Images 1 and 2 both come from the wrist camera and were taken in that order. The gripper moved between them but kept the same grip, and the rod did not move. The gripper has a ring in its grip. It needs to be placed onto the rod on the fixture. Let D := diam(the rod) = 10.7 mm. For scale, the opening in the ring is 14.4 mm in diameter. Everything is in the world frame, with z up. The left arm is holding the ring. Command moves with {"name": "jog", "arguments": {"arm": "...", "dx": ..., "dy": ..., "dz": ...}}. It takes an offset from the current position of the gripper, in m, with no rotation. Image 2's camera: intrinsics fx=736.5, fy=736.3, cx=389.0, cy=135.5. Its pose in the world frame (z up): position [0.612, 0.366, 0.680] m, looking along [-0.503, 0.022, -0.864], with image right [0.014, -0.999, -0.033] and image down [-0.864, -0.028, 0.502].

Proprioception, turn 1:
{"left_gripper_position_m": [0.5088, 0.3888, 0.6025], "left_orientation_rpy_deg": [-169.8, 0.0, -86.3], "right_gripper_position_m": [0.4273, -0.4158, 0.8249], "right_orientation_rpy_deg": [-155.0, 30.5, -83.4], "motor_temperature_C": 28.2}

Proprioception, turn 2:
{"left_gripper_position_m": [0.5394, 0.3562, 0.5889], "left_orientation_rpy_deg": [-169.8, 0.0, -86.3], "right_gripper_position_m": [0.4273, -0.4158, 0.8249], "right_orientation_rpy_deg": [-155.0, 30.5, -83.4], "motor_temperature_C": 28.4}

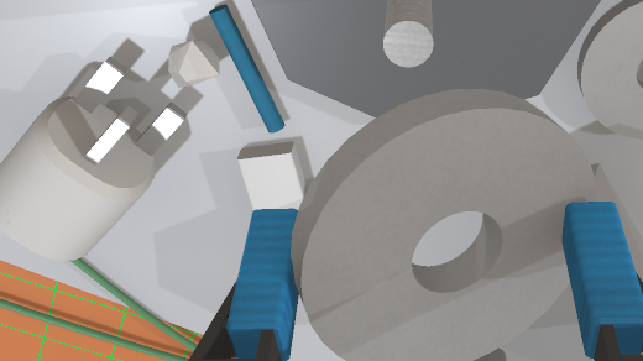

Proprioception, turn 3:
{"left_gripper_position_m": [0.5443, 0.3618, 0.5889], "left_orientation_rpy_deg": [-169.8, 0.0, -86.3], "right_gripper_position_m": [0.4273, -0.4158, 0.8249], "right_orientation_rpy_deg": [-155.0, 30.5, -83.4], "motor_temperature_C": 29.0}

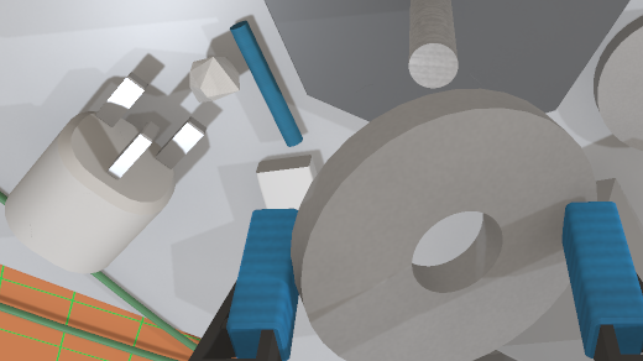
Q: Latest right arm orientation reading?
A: [-155.0, 30.5, -83.4]

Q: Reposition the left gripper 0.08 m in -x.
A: {"name": "jog", "arguments": {"arm": "left", "dx": -0.0800, "dy": 0.0000, "dz": 0.0000}}
